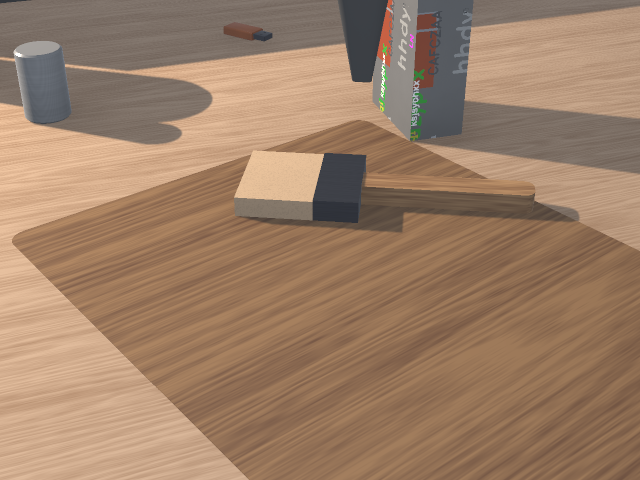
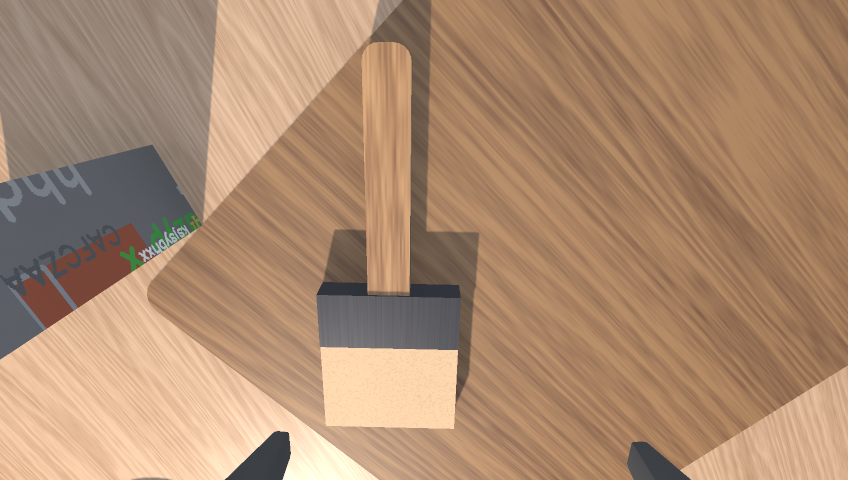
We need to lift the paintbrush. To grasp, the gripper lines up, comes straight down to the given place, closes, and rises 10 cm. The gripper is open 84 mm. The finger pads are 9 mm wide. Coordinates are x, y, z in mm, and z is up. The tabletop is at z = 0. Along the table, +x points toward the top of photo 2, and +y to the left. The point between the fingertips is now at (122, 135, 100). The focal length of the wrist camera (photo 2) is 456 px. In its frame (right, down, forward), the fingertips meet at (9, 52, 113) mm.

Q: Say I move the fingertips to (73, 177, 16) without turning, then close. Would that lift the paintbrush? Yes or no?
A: No

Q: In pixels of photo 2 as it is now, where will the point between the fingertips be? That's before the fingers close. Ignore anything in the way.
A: (355, 388)

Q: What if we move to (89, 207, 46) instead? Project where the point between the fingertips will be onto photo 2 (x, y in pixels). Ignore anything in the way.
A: (263, 406)

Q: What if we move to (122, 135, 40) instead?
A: (449, 324)

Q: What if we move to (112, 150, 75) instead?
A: (405, 410)

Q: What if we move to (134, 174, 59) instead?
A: (333, 321)

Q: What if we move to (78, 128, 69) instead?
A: (472, 478)

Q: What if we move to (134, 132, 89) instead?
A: (472, 379)
